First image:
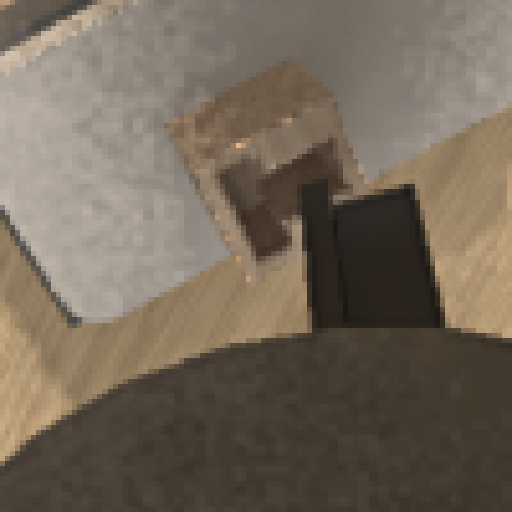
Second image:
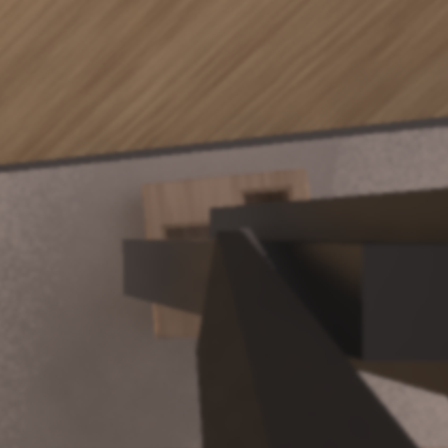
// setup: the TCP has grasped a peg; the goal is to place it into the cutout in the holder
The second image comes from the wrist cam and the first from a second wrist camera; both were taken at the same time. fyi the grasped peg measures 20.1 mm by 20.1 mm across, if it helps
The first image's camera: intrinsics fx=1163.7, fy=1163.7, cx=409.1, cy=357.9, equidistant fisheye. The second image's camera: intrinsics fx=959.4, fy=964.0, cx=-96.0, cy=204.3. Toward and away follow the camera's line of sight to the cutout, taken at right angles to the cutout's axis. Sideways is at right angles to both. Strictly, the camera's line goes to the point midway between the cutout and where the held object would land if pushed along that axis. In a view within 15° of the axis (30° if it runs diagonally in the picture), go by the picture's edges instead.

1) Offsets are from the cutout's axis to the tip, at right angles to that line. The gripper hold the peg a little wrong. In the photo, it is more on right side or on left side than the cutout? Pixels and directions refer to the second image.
Left side
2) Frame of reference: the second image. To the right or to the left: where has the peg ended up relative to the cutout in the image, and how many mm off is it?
To the left, 8.0 mm
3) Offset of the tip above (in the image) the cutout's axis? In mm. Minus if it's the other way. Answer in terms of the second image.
-1.3
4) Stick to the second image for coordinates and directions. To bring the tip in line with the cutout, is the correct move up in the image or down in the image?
up
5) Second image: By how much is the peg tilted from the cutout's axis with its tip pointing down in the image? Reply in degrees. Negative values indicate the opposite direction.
1
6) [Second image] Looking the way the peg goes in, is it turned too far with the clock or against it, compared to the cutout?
With it
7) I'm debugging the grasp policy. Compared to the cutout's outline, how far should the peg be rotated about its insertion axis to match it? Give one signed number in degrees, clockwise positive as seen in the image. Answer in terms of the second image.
-5°
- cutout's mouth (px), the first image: (290, 192)
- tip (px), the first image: (365, 217)
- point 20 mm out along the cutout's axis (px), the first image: (326, 238)
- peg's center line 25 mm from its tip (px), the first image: (379, 301)
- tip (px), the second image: (181, 266)
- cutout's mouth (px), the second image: (229, 255)
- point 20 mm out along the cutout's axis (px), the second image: (231, 259)
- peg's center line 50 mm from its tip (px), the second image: (303, 281)
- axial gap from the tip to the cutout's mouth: 20.7 mm
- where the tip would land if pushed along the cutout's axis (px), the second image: (185, 261)
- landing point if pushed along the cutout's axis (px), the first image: (325, 170)
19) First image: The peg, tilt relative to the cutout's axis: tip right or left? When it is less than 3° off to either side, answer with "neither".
right
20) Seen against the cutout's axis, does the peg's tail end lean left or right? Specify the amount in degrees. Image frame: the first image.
left, 17°
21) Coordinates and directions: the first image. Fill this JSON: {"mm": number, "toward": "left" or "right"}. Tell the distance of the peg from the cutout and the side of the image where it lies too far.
{"mm": 8.0, "toward": "right"}
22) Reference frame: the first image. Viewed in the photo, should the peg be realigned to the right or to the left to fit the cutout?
Left
